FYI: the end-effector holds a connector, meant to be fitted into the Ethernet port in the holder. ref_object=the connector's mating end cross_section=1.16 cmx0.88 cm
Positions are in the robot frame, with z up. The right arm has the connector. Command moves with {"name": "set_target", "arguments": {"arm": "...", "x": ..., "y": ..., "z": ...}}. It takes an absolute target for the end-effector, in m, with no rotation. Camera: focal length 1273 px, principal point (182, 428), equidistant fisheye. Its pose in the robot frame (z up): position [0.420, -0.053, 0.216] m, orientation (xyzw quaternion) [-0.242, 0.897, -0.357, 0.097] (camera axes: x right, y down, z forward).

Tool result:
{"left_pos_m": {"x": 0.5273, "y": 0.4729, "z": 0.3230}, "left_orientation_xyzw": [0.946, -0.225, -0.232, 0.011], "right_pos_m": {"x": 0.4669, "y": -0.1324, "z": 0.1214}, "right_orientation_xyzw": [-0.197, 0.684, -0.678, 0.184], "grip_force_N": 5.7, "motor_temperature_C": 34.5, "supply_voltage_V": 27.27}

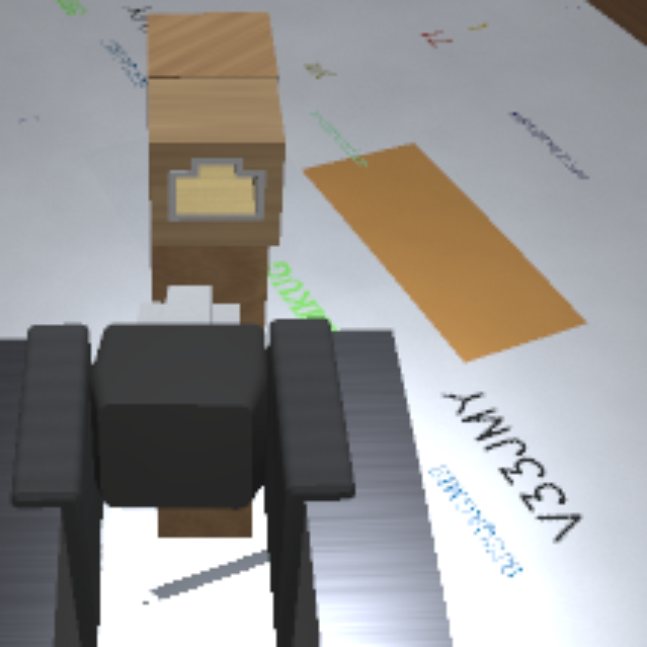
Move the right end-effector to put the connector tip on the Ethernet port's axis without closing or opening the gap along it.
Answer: {"name": "set_target", "arguments": {"arm": "right", "x": 0.4627, "y": -0.1349, "z": 0.1101}}
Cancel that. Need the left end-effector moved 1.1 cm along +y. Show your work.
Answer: Now at {"x": 0.5273, "y": 0.4729, "z": 0.3230}
Move by {"x": 0.0000, "y": 0.0110, "z": 0.0000}
x: 0.5273 + 0.0000 = 0.5273
y: 0.4729 + 0.0110 = 0.4839
z: 0.3230 + 0.0000 = 0.3230
Answer: {"name": "set_target", "arguments": {"arm": "left", "x": 0.5273, "y": 0.4839, "z": 0.3230}}
